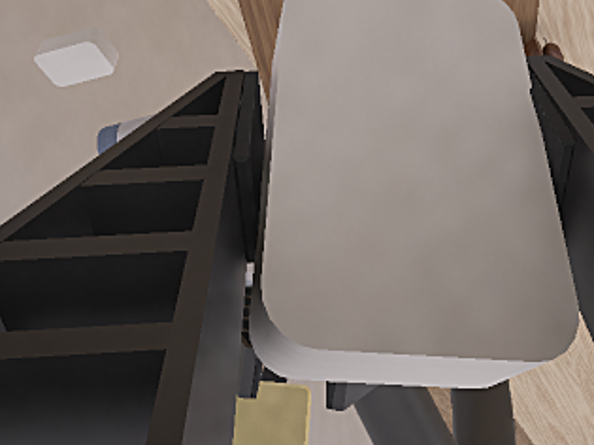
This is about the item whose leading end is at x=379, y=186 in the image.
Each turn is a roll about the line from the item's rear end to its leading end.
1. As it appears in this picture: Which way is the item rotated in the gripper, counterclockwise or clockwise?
Clockwise
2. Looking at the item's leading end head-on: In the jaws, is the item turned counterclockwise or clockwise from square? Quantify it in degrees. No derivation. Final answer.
Counterclockwise, 4.2 degrees
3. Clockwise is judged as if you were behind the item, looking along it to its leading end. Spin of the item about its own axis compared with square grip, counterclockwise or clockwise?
Clockwise
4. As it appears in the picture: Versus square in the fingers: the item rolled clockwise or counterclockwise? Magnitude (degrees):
Clockwise, 4.2 degrees
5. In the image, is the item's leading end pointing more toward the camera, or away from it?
Away
